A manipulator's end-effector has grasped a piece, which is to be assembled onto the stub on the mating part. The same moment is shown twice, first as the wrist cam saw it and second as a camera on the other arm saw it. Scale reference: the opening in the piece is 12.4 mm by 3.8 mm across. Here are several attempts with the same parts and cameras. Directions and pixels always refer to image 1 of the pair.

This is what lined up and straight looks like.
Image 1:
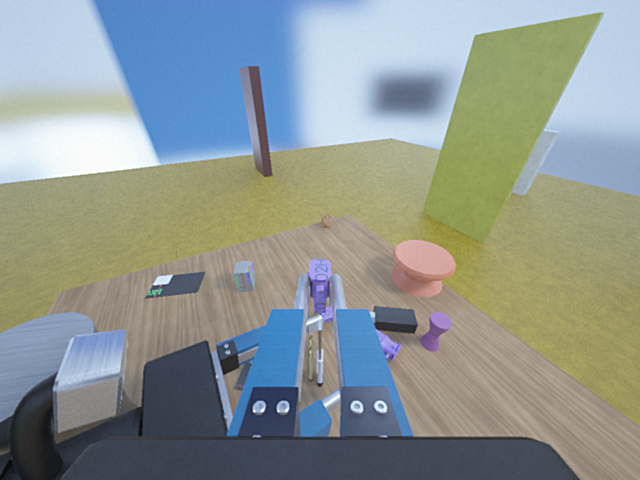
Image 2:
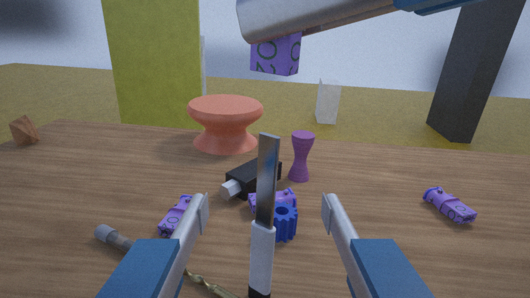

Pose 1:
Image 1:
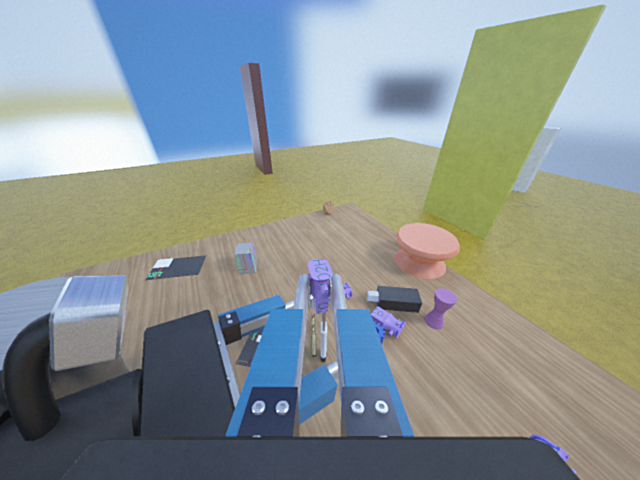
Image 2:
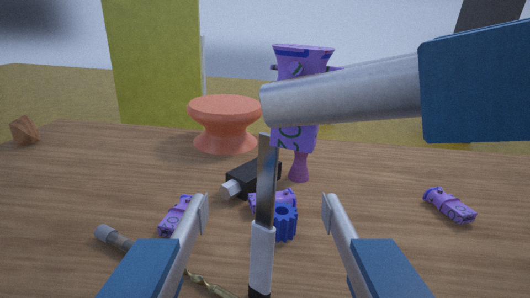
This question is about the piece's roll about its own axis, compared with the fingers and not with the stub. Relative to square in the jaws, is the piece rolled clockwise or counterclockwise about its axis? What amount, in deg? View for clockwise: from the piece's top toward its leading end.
13° counterclockwise

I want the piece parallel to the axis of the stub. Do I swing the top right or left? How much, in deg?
0°

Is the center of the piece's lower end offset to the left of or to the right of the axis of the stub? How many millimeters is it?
4 mm left

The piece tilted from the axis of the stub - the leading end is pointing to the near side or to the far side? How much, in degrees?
0°

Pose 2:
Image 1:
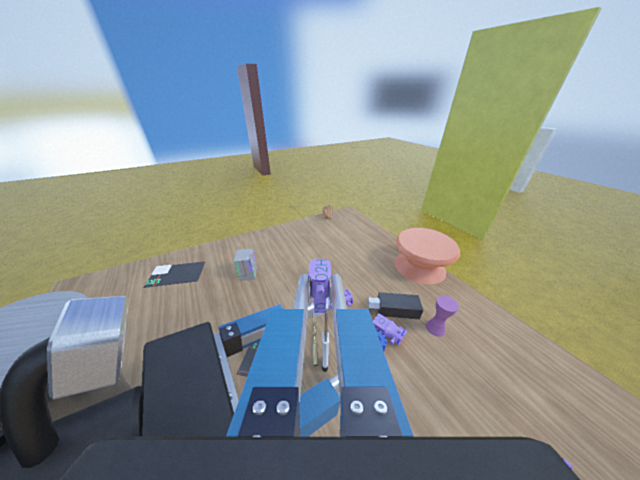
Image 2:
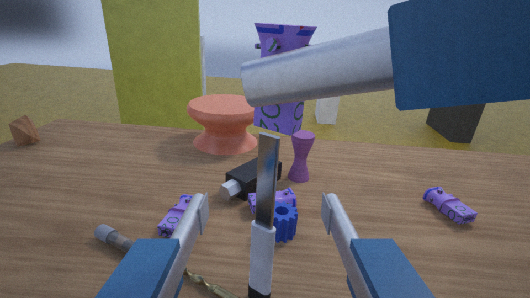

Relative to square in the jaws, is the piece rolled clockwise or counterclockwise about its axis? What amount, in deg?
0°

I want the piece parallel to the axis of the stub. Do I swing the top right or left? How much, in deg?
0°

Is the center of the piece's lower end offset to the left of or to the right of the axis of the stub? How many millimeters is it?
6 mm left

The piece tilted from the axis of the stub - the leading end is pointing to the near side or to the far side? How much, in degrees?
0°
